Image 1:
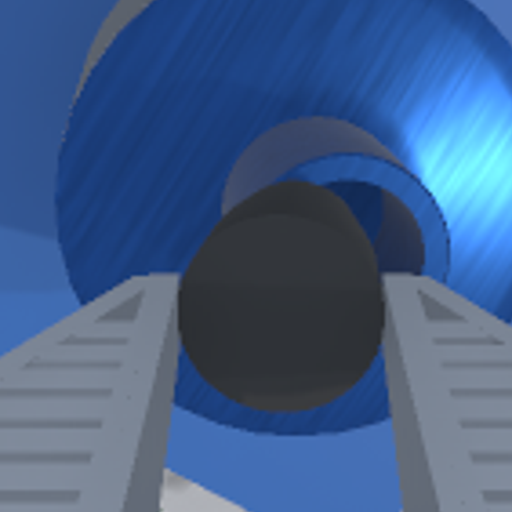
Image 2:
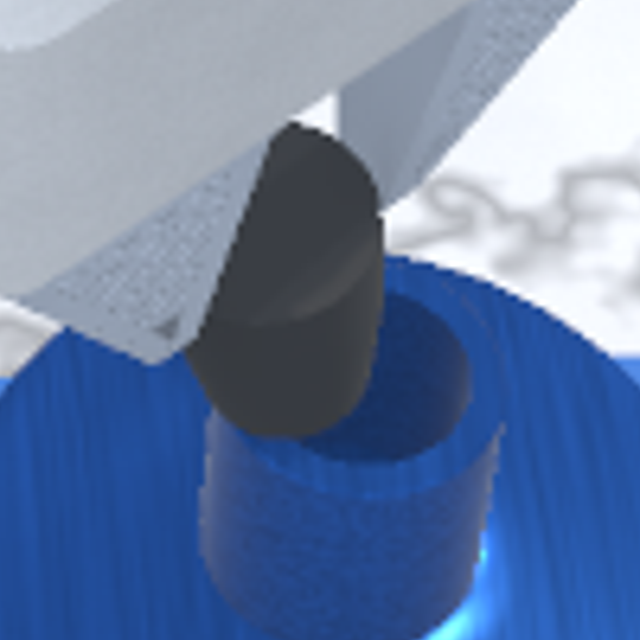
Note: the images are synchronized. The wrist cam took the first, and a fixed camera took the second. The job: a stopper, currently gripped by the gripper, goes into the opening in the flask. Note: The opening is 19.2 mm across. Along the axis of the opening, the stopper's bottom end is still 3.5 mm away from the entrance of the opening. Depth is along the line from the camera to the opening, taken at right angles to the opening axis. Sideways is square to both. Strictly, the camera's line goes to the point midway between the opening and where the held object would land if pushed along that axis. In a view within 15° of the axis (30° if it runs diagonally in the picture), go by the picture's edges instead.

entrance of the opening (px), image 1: (345, 259)
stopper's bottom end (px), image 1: (294, 244)
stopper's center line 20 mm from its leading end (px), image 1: (283, 301)
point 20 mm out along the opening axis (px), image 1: (378, 314)
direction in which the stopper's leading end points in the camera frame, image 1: [0.07, -0.24, 0.97]
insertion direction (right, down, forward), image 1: [-0.12, -0.23, 0.97]
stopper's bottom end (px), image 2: (285, 362)
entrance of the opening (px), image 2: (361, 374)
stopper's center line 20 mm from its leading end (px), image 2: (267, 246)
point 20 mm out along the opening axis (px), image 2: (379, 235)
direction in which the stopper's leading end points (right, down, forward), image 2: [0.15, 0.59, 0.80]
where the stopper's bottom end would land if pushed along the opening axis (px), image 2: (282, 385)
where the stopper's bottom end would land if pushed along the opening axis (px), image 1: (291, 236)
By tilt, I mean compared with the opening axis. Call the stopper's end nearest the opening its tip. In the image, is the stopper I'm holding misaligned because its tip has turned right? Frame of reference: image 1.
Yes
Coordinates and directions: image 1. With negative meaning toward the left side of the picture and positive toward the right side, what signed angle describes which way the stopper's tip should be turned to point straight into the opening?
-10°
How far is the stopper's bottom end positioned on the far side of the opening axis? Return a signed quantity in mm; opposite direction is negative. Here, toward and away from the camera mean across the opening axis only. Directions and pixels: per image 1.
-5.7
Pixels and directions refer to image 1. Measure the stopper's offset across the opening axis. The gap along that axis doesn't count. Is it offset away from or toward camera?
Toward
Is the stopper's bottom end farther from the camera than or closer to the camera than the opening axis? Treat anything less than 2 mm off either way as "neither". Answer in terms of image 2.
closer
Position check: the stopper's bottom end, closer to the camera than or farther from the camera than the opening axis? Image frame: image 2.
closer
